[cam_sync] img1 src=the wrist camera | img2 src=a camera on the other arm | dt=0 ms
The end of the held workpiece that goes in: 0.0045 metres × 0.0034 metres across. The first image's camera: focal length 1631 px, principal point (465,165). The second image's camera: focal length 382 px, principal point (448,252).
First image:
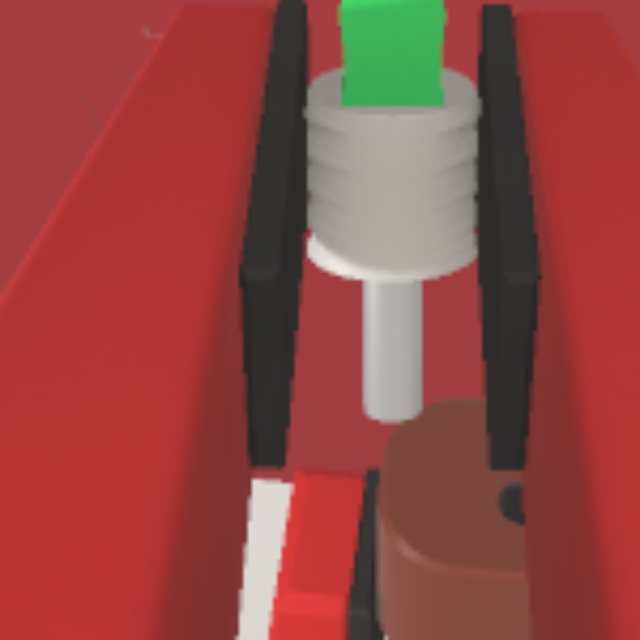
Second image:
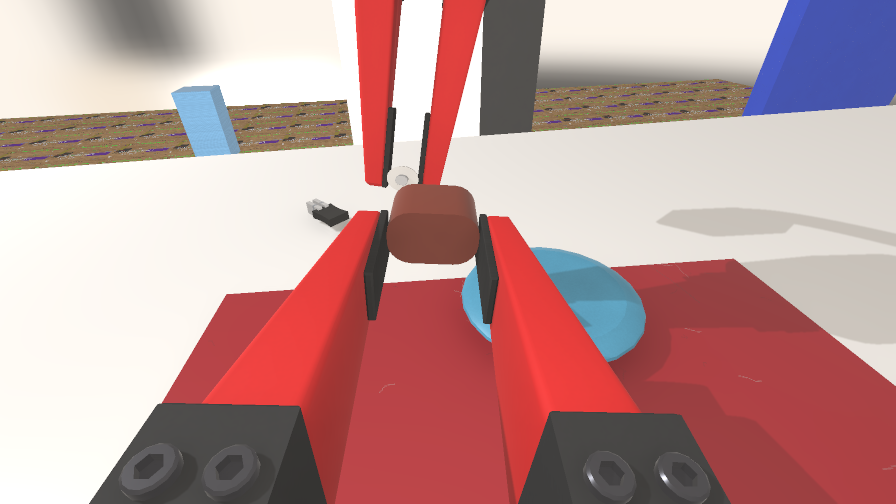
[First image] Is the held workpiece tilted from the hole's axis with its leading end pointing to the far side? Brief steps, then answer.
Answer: If it were straight, the held workpiece would be seen about 33° from end-on
It's seen about 54° from end-on
Its back end leans 54 - 33 = 21° to the far side, so its leading end points to the near side
=> No

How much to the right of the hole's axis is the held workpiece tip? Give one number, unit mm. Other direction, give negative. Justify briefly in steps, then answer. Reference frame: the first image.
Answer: Leading end at (393,408), hole at (529,503)
Gap along the axis ≈ 14.6 mm
Pushed straight in, it lands at (390,503)
Its miss has a component of 138.0 px left
Scale that way ≈ 11.83 px/mm
Offset = 138.0 / 11.83 = 11.7 mm
=> -11.7

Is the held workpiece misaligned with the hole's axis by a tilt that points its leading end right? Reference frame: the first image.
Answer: Yes
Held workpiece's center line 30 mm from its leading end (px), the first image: (392,54)
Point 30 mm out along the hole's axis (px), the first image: (561,291)
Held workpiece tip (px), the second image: (401,180)
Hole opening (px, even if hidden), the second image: (432,203)
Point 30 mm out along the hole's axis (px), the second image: (434,168)
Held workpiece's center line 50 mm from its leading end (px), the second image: (405,176)
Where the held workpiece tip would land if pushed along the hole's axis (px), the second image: (397,198)
